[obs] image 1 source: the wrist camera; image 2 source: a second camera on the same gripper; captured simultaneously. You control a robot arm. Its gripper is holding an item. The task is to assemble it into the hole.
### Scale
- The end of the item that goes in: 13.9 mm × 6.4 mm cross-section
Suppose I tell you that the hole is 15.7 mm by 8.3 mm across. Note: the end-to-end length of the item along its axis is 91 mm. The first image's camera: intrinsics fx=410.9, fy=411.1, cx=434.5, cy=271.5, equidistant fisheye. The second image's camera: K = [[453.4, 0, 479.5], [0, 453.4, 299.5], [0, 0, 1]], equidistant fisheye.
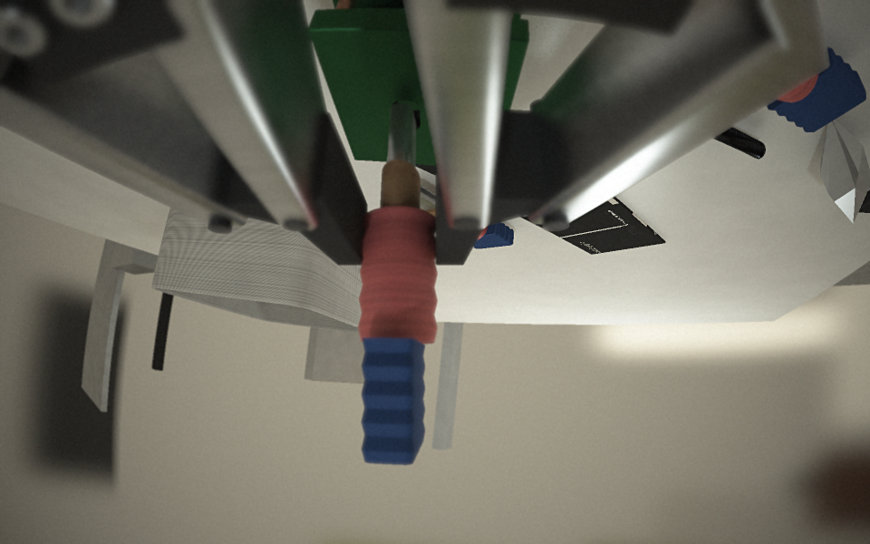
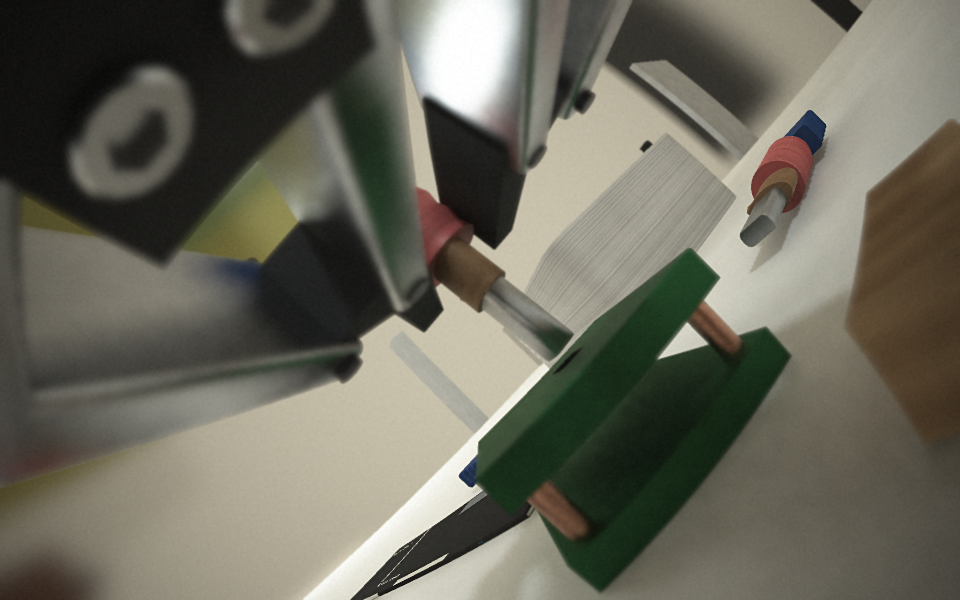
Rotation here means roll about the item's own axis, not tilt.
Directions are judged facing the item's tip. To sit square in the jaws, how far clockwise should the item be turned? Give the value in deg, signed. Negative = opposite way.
-3
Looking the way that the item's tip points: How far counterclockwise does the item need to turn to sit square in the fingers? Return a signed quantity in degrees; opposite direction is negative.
-3
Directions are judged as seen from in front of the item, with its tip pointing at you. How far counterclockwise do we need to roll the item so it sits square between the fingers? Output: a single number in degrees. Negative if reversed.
3
